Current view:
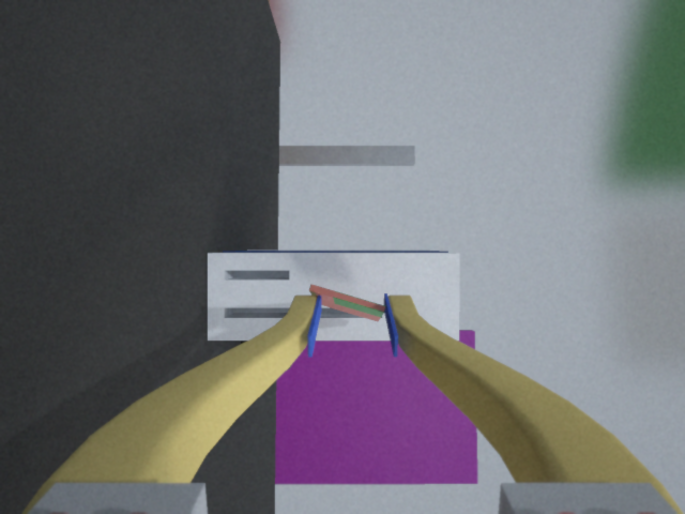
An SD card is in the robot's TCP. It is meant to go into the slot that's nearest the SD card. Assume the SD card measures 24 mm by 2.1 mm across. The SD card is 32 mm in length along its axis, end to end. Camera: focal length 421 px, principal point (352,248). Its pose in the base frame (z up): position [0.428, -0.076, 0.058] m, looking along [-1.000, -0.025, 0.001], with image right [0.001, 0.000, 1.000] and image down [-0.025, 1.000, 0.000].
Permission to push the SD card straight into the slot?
No. Tilt the SD card's back end 15.2° down in the image, pivoting on its leading end. Roll it 16.5° counterclockwise, as seen from its back end. Move the SD card 2.3 mm down in the image. Then push it straight in.
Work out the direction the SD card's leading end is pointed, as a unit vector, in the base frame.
[-0.97, 0.23, 0.00]
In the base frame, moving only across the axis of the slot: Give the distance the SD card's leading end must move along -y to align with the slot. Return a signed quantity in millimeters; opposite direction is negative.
-2.3
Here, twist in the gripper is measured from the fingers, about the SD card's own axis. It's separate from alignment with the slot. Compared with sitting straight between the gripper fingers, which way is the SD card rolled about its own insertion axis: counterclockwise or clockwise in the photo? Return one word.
clockwise
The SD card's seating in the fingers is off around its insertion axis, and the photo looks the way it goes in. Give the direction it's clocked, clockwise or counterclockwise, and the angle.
clockwise, 16.5°
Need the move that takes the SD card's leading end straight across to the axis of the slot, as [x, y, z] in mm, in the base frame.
[-0.1, 2.3, 0.6]
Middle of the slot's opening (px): (350,313)
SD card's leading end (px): (348,310)
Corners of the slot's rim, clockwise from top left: (317,308), (382,308), (382,317), (317,317)
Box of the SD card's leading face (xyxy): [317, 298, 379, 322]
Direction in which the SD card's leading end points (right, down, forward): [0.00, 0.26, 0.97]
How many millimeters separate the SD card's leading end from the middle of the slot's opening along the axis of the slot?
Hard to tell when looking along the axis: about 0 to 12 mm. A look from the side would settle it.
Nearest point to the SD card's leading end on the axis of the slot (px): (349,316)
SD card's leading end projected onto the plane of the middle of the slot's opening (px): (348,307)
